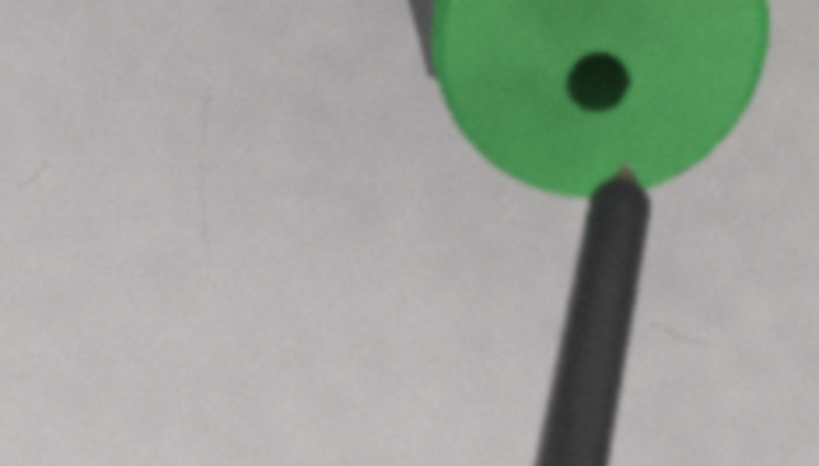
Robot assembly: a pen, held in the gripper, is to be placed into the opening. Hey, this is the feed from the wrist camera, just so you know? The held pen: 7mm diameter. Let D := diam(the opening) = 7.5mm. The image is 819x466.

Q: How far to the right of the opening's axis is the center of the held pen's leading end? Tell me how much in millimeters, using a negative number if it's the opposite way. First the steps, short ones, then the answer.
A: Leading end at (627, 165), opening at (598, 83)
Gap along the axis ≈ 18.3 mm
Pushed straight in, it lands at (619, 83)
Its miss has a component of 21.6 px right
Scale that way ≈ 8.42 px/mm
Offset = 21.6 / 8.42 = 2.6 mm
Answer: 2.6
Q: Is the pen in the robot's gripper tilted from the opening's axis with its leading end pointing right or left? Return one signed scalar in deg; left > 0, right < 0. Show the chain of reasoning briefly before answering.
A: Leading end at (627, 165)
30 mm back along its center line: (598, 321)
If it were straight, that would be at (641, 322)
The difference has a component of 43.5 px left
At about 9.92 px/mm, that's 43.5 / 9.92 = 4.4 mm
Its tail end leans asin(4.4 / 30) = 8° that way, so its leading end points right
Answer: -8
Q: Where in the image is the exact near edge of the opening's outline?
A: (595, 53)
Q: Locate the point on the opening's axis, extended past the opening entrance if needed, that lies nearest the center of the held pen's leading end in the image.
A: (604, 164)
